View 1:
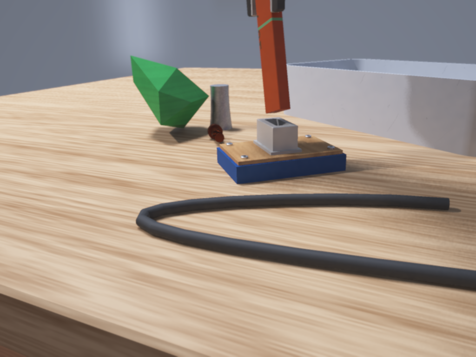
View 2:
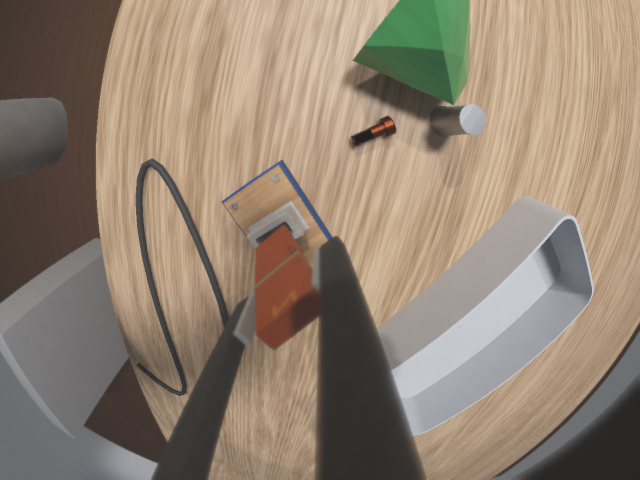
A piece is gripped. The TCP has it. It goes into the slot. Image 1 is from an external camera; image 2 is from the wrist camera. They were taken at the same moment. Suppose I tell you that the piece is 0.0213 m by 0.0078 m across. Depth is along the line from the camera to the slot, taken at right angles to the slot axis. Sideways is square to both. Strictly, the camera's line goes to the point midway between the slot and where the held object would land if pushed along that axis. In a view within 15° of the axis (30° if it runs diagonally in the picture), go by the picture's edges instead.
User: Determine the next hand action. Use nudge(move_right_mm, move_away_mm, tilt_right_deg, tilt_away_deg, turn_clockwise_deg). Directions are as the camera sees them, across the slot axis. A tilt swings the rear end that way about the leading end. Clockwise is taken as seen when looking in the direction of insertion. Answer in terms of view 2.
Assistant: nudge(-1.0, -0.1, -9, 14, 5)

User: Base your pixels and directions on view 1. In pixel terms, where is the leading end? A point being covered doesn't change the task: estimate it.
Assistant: x=277, y=111

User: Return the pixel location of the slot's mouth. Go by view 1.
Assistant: x=276, y=121

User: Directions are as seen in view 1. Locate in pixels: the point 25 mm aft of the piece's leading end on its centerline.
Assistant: x=274, y=71

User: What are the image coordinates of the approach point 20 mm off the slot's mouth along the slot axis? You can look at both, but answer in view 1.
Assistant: x=276, y=90

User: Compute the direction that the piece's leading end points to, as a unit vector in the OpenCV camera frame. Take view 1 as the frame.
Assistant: [0.10, 0.99, 0.06]

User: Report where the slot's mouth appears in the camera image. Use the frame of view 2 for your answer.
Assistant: x=274, y=236

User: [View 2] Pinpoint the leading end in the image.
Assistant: x=273, y=241

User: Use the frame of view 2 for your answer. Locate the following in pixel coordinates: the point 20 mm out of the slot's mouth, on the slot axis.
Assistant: x=267, y=250

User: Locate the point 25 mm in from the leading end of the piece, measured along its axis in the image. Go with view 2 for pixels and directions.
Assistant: x=276, y=254

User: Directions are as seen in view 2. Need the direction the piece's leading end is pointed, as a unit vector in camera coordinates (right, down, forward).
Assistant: [-0.22, -0.23, 0.95]

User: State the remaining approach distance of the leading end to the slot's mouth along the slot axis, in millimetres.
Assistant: 6.6 mm

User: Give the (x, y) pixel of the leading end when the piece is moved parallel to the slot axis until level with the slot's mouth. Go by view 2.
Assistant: x=275, y=237

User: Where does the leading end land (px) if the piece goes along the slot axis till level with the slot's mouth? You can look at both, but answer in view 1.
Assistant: x=277, y=121

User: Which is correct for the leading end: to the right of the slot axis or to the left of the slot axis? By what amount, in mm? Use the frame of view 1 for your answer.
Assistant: 0.7 mm right

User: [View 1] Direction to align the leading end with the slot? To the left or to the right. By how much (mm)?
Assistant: 0.7 mm left
